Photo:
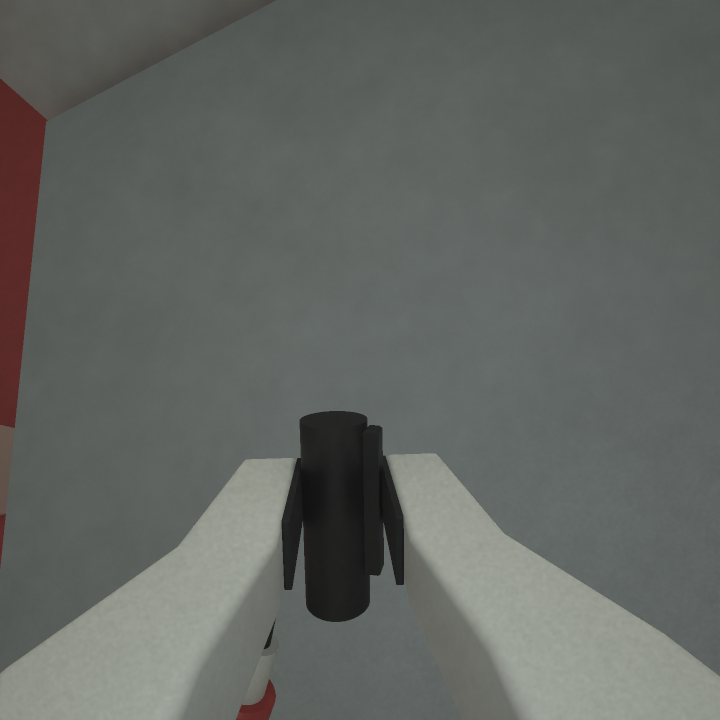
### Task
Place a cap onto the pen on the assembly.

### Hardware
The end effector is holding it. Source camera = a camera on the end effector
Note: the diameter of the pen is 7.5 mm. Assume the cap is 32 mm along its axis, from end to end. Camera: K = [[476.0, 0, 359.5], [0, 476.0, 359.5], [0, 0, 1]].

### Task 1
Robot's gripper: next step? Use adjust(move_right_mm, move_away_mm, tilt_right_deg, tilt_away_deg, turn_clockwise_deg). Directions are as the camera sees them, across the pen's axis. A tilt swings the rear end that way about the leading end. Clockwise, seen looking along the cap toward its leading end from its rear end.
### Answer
adjust(-10.3, -1.9, 20, 7, 0)
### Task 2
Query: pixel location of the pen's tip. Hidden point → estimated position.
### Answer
(270, 610)
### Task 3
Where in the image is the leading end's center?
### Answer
(338, 601)
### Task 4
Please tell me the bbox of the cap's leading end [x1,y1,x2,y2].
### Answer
[306, 582, 370, 623]
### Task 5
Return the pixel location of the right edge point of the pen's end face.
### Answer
(276, 612)
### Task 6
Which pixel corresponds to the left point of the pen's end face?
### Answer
(264, 608)
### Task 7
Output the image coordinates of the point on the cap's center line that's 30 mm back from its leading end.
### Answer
(333, 431)
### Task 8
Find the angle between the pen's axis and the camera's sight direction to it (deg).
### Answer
58°
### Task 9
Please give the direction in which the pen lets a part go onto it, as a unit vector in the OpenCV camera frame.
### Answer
[-0.33, 0.94, 0.05]
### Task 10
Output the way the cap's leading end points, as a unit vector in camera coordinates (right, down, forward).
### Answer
[0.02, 0.99, 0.13]
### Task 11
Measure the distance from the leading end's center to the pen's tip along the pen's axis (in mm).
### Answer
4.7 mm
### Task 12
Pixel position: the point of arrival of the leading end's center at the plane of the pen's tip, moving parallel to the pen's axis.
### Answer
(329, 626)
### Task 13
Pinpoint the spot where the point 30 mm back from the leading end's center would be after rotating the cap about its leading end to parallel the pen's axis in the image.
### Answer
(396, 437)
